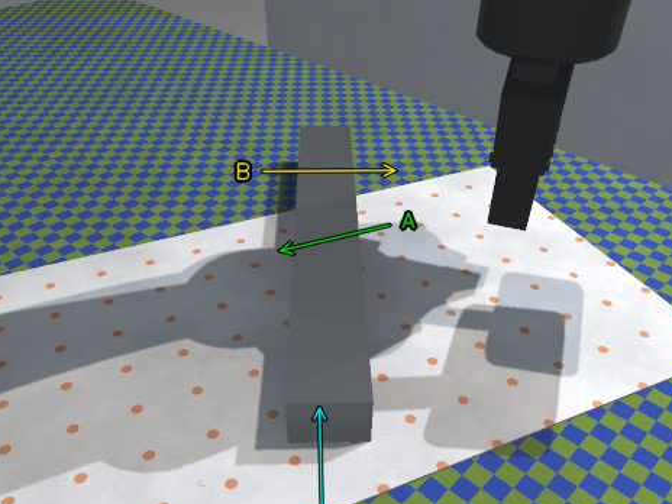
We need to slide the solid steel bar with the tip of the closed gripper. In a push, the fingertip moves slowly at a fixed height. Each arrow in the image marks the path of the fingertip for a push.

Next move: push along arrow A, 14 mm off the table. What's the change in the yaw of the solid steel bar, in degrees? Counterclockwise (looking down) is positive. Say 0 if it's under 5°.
10
